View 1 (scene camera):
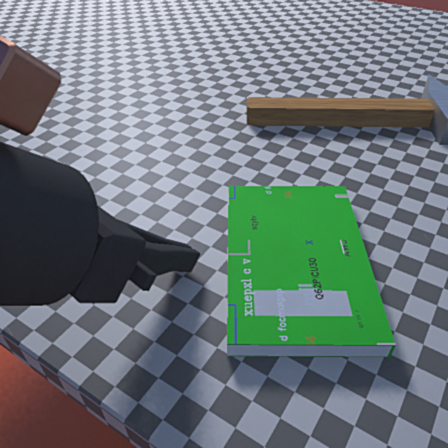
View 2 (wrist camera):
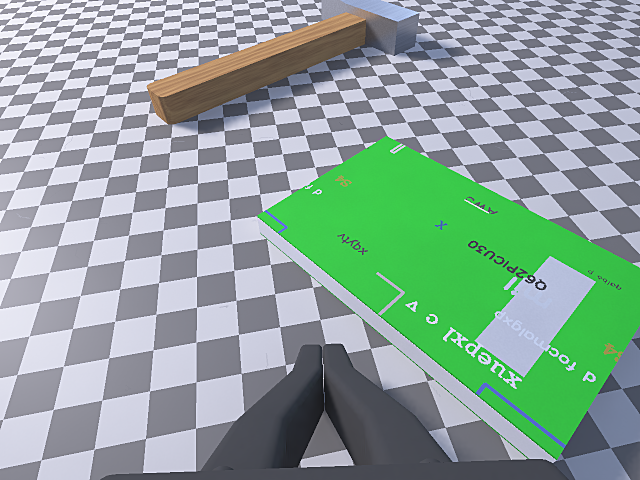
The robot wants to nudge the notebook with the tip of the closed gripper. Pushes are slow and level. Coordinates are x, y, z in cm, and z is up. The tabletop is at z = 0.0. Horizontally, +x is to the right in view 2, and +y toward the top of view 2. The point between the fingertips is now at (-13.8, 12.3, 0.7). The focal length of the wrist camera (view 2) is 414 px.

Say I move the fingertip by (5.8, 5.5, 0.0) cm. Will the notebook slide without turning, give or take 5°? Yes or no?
Yes

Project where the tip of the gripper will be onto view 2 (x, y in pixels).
(445, 253)

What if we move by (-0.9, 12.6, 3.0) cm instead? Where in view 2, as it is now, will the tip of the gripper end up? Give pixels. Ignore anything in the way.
(304, 118)
